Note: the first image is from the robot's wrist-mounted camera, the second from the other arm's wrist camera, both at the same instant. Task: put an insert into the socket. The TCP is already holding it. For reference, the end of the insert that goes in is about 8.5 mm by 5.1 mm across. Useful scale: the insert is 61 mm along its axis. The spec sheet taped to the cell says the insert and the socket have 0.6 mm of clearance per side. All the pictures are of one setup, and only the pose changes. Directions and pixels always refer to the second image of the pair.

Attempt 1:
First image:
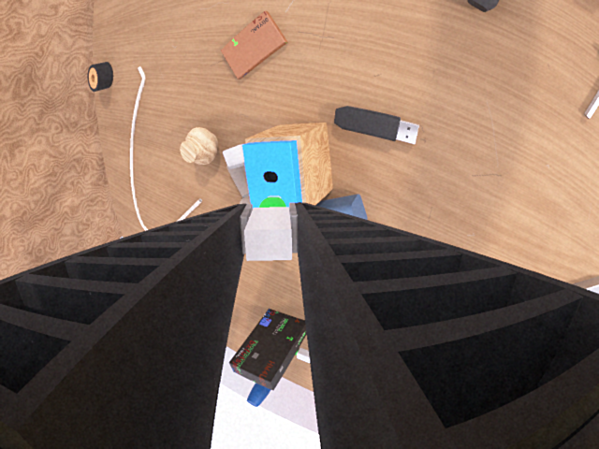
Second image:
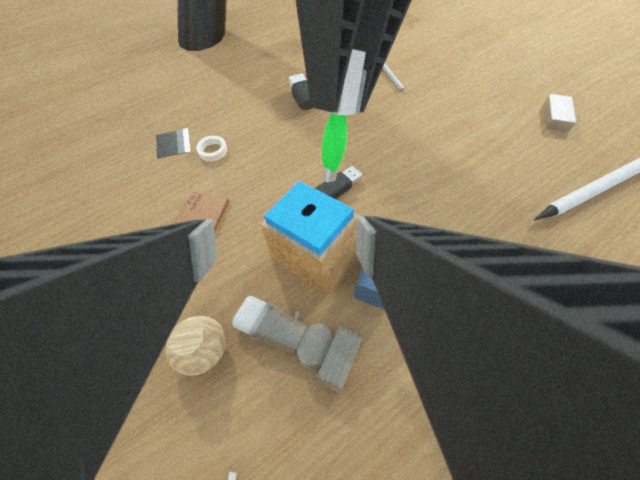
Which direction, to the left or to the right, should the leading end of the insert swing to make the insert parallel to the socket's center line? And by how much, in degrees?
15° right

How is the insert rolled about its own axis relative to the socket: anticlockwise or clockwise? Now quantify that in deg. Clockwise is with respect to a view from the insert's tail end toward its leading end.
4° clockwise

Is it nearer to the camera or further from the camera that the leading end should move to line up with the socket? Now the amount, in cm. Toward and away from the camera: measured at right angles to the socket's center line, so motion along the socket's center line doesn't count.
0.36 cm nearer

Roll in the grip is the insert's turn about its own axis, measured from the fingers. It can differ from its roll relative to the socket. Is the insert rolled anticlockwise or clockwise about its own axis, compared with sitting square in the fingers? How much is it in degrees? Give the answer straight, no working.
0°

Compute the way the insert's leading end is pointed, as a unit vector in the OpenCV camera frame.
[-0.13, 0.87, 0.47]

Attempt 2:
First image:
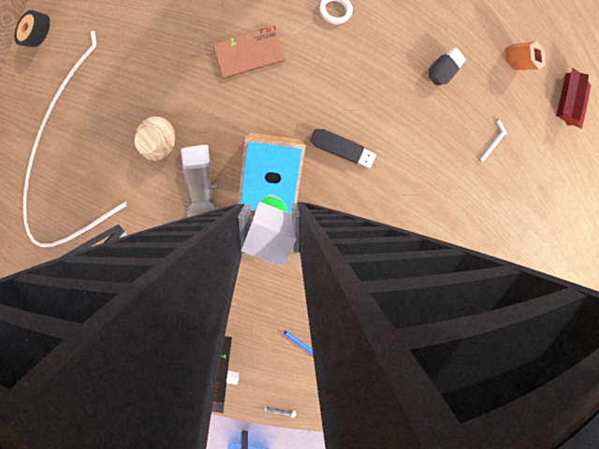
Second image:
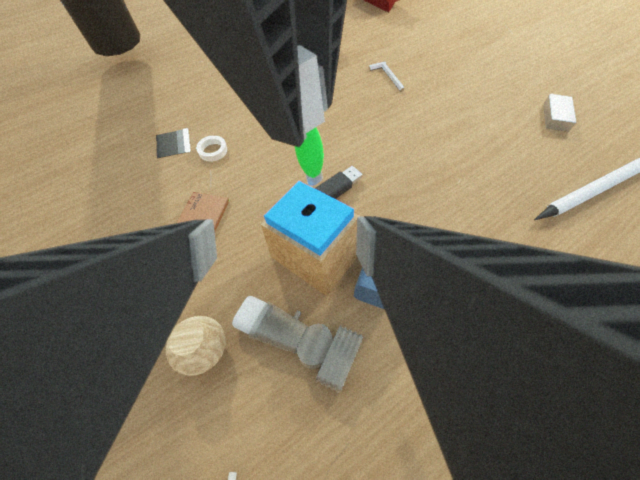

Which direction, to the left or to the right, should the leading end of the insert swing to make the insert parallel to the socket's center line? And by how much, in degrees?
2° left

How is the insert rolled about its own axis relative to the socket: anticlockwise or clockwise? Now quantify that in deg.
15° clockwise

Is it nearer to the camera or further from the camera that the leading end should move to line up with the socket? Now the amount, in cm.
0.49 cm further

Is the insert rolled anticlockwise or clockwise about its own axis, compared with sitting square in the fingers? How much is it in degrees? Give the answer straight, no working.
24° clockwise

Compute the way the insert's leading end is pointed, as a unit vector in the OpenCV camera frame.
[0.12, 0.51, 0.85]

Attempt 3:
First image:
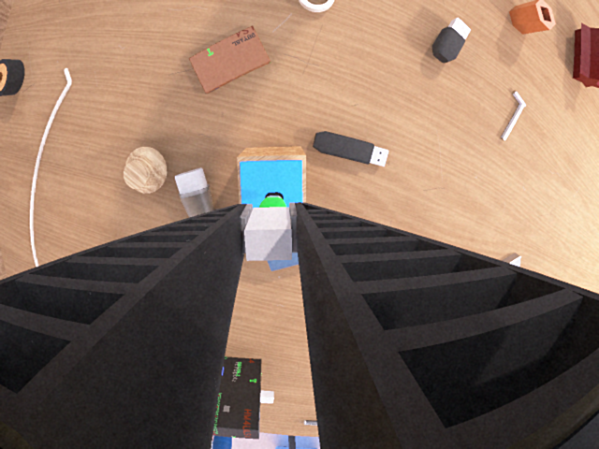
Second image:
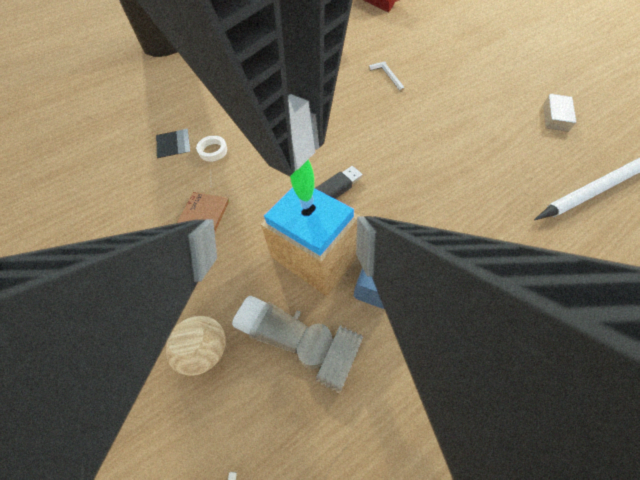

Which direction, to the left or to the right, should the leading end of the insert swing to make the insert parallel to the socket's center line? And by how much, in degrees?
0°

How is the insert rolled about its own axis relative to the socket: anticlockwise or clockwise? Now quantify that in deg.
0°

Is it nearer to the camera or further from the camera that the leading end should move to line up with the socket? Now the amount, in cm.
0.00 cm

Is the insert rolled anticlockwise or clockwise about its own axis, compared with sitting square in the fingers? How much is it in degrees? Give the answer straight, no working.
0°

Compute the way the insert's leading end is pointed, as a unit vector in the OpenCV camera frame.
[0.09, 0.55, 0.83]

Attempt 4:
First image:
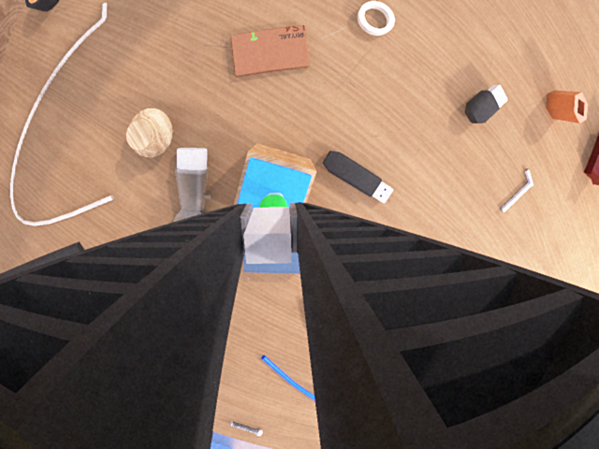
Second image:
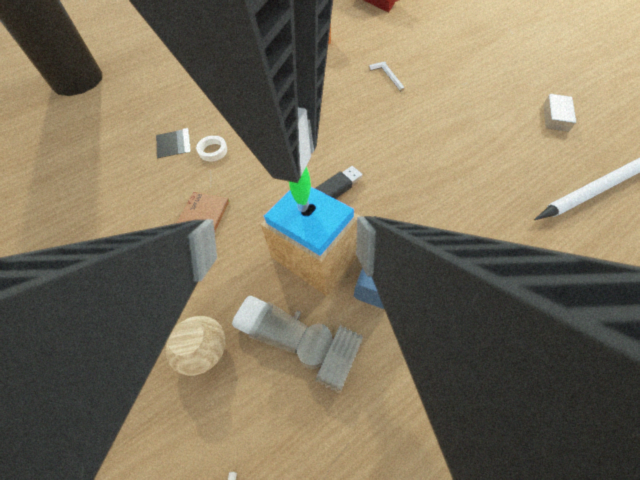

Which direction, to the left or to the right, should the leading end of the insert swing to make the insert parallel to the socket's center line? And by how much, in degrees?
2° right

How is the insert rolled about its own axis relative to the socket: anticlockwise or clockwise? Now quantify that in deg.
18° anticlockwise

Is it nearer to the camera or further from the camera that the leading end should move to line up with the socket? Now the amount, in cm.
0.30 cm nearer

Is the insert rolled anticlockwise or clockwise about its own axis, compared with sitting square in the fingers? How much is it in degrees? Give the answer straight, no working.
0°

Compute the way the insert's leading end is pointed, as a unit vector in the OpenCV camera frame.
[0.05, 0.52, 0.85]

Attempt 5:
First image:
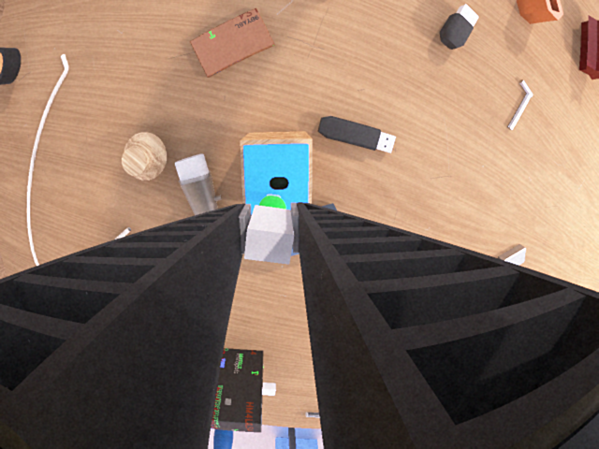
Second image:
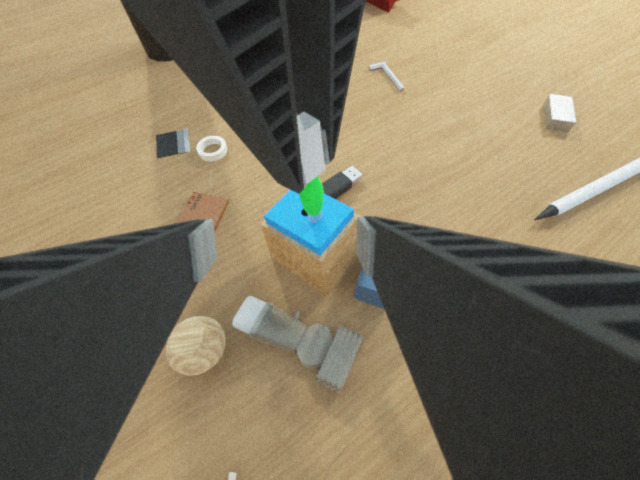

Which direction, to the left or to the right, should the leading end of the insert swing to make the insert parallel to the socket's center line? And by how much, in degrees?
0°

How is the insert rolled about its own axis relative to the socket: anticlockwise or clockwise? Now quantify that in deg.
10° clockwise

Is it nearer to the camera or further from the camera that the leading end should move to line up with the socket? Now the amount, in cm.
0.78 cm further

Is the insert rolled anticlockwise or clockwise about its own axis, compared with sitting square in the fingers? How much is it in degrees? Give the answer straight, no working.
10° clockwise

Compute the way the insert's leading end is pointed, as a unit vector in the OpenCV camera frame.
[0.10, 0.56, 0.83]
